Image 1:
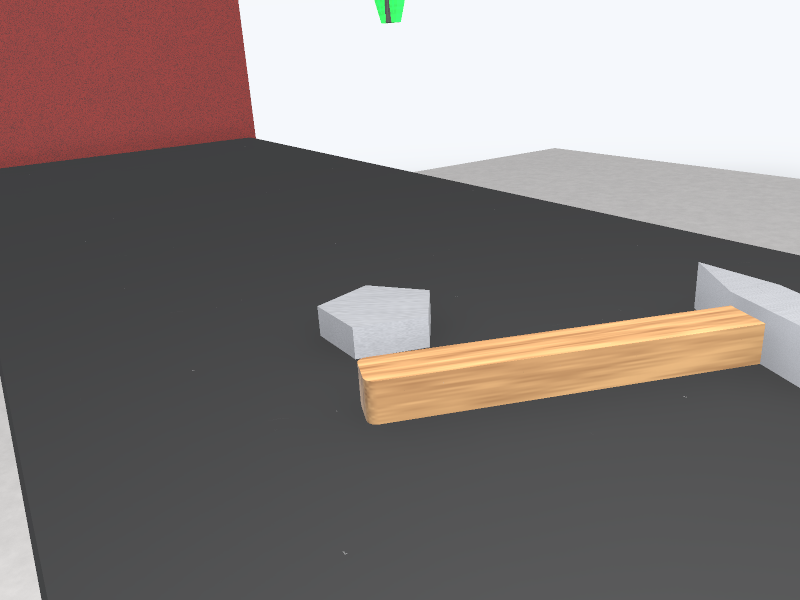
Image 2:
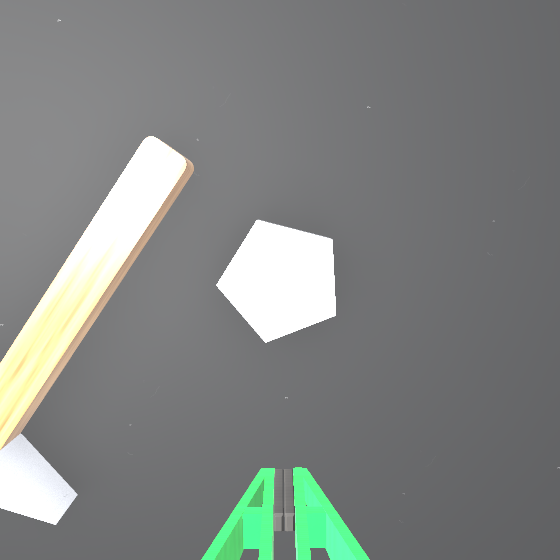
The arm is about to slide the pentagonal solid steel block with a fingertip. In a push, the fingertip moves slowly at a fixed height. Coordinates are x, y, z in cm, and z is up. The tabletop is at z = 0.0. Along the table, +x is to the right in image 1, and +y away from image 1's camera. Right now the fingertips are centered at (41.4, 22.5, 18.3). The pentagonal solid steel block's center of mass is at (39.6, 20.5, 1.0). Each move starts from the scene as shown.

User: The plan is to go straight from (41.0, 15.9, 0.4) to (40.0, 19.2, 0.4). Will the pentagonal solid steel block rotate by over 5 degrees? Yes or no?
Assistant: No

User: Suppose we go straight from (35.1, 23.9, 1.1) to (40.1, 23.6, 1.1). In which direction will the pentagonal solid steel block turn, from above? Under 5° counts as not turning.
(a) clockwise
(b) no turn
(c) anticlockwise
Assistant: a

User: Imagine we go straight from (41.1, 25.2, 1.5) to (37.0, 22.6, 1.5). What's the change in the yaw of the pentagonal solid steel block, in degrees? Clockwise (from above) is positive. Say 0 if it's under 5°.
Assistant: -34
